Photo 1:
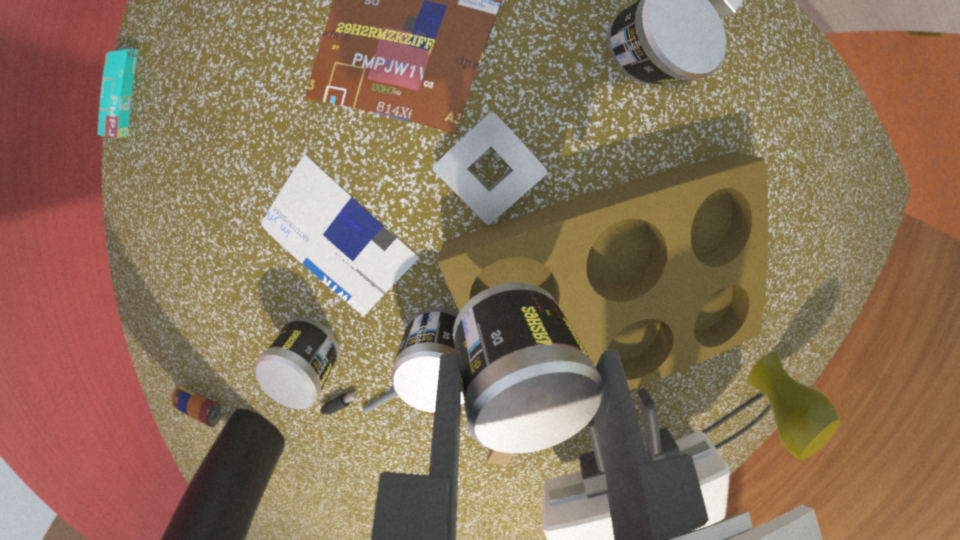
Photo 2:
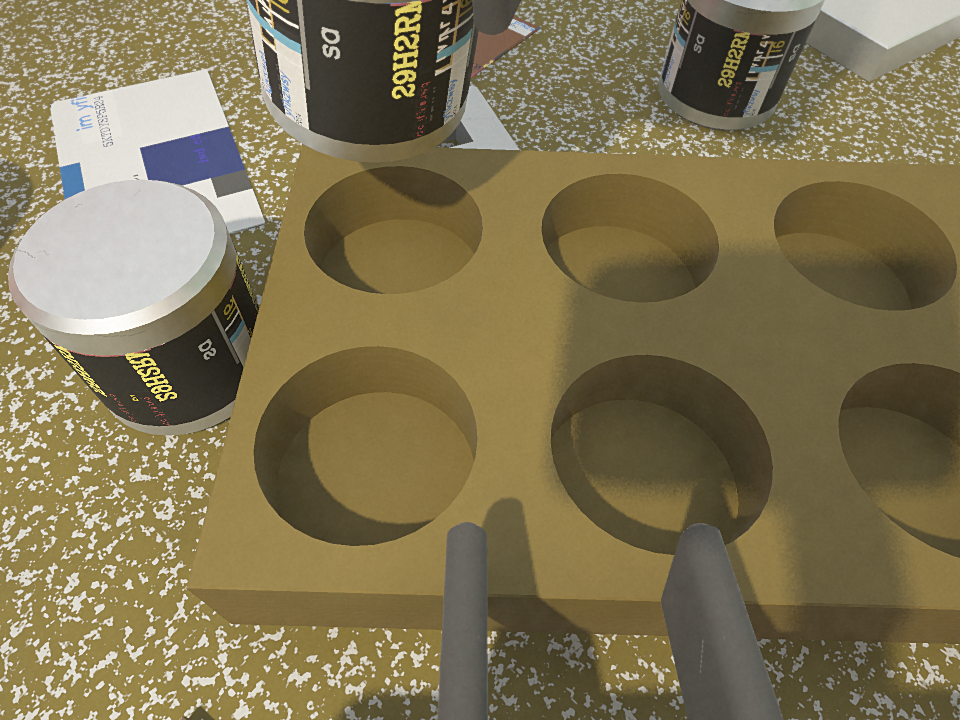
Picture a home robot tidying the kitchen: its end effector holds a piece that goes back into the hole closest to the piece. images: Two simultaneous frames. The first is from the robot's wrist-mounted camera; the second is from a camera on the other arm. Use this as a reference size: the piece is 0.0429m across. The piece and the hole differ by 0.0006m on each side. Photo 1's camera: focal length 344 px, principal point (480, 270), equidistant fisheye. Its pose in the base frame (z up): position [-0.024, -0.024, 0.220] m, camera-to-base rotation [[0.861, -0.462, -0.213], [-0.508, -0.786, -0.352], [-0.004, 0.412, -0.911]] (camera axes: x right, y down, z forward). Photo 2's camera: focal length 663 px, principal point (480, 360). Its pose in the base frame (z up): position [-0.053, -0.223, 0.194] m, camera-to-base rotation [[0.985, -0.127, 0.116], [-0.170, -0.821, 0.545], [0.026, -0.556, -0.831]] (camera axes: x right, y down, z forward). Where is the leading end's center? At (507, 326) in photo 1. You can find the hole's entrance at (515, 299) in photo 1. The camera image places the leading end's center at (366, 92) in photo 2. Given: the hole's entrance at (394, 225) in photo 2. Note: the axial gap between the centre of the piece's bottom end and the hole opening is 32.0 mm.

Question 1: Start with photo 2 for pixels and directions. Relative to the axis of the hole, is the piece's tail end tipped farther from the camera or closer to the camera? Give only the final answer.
closer
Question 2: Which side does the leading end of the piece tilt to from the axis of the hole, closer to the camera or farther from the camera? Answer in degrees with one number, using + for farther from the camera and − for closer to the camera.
8
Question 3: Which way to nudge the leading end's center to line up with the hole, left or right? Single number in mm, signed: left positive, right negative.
-2.6
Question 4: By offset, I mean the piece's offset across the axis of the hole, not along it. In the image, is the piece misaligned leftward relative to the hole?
Yes
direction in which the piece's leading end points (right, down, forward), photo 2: [-0.15, 0.44, 0.88]
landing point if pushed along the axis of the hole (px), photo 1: (502, 289)
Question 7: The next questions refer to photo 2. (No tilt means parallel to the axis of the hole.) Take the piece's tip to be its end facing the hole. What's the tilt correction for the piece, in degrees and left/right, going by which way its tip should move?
6° right
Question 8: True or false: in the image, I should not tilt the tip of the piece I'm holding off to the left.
True
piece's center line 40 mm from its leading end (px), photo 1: (535, 404)
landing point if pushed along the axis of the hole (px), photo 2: (381, 204)
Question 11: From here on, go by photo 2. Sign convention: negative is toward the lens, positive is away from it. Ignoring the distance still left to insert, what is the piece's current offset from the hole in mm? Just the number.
7.8
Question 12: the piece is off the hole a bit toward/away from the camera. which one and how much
away, 7.8 mm
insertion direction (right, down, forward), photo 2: [-0.03, 0.56, 0.83]
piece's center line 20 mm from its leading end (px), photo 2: (366, 7)
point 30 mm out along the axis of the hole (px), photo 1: (521, 335)
